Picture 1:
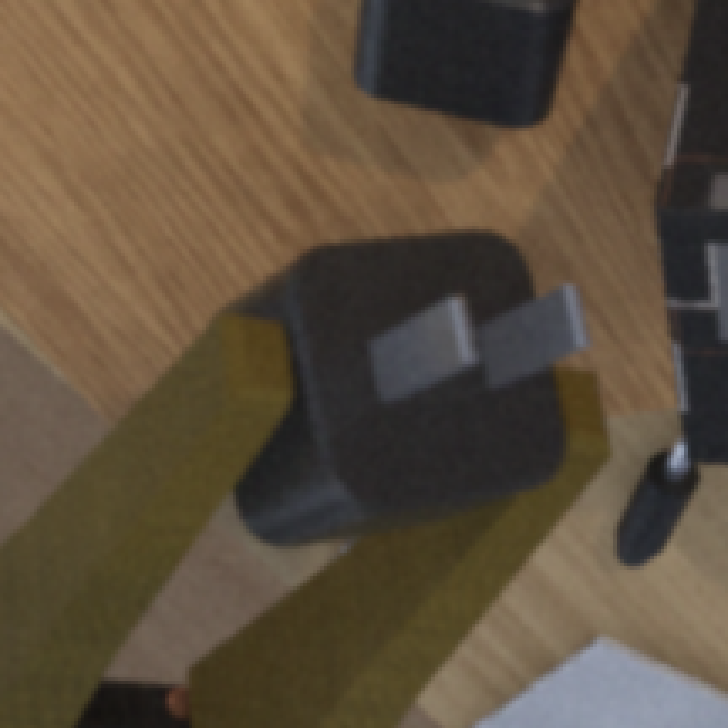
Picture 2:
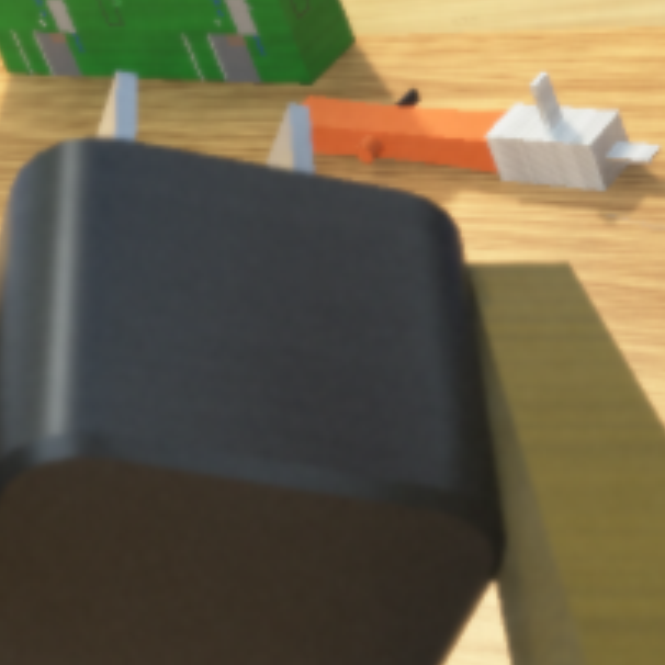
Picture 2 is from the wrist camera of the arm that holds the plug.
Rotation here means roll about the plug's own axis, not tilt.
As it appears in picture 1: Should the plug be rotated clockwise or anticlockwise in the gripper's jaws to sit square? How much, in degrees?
Clockwise, 15°
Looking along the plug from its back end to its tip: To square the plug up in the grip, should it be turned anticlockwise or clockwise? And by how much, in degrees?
Anticlockwise, 15°
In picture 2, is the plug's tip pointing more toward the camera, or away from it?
Away
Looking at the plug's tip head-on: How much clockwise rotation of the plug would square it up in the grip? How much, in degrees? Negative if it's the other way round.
15
